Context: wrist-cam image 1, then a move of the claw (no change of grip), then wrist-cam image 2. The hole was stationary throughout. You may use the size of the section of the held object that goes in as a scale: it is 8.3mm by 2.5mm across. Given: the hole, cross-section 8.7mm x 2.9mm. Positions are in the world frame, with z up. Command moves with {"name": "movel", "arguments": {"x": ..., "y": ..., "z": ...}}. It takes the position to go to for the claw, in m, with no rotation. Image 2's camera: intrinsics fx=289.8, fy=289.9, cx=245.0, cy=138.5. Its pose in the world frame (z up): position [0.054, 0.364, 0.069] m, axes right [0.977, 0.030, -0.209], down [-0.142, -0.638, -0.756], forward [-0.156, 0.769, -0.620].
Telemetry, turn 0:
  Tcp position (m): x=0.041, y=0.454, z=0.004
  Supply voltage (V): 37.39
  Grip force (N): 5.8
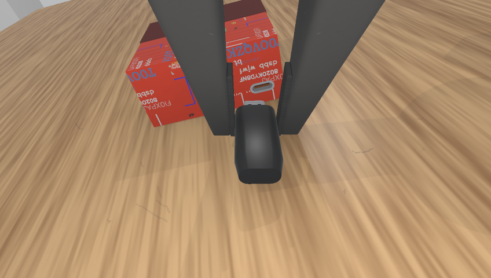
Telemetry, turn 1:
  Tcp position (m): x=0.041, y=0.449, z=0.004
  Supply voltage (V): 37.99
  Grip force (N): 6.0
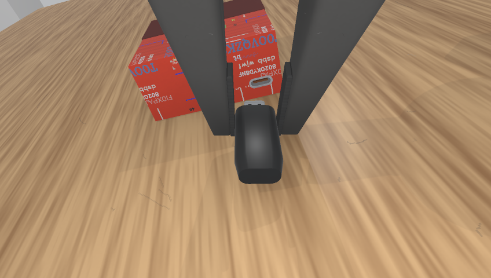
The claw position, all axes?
x=0.041, y=0.449, z=0.004

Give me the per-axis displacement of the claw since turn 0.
x=0.000, y=-0.005, z=0.000

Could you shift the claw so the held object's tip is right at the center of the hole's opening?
{"name": "movel", "arguments": {"x": 0.044, "y": 0.465, "z": 0.004}}

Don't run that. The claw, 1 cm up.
{"name": "movel", "arguments": {"x": 0.041, "y": 0.449, "z": 0.014}}
